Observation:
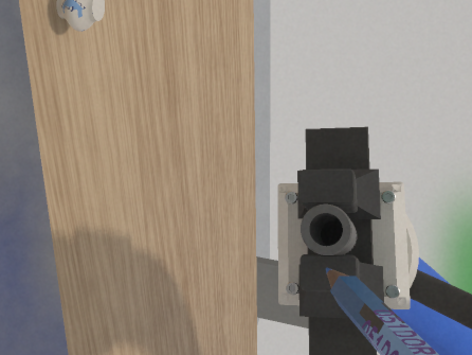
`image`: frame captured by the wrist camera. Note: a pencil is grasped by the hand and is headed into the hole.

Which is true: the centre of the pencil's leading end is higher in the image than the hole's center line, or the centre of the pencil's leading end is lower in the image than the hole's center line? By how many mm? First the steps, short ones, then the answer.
Leading end at [327, 269], hole at [326, 229]
Gap along the axis ≈ 0.3 mm
Pushed straight in, it lands at [327, 269]
Its miss has a component of 39.8 px toward the bottom of the picture
Scale that way ≈ 3.83 px/mm
Offset = 39.8 / 3.83 = 10.4 mm
So: lower, 10.4 mm
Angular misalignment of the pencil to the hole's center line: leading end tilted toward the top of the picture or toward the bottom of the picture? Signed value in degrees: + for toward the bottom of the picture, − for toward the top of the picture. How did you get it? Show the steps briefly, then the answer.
Leading end at [327, 269]
50 mm back along its center line: [394, 340]
If it were straight, that would be at [308, 272]
The difference has a component of 68.1 px toward the bottom of the picture
At about 5.44 px/mm, that's 68.1 / 5.44 = 12.5 mm
Its back end leans asin(12.5 / 50) = 14° that way, so its leading end points toward the top of the picture
So: -14
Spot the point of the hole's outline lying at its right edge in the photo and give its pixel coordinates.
[342, 229]
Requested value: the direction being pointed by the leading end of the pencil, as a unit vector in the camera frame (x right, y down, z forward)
[-0.03, -0.05, 1.00]
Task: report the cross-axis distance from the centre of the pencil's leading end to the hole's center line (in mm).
10.4 mm
